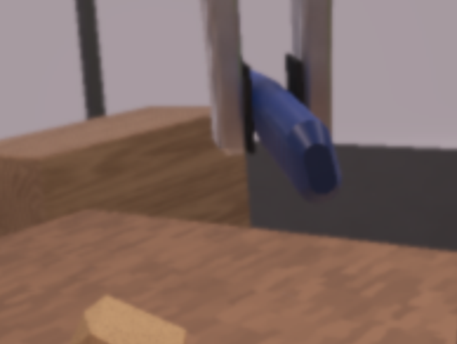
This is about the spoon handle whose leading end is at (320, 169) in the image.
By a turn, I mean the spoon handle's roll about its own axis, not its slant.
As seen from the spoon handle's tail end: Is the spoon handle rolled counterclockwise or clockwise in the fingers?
Clockwise
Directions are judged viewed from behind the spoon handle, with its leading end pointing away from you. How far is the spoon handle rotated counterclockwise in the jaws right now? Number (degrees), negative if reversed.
-11.5
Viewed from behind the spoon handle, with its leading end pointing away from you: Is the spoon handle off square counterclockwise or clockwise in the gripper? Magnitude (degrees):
11.5 deg clockwise
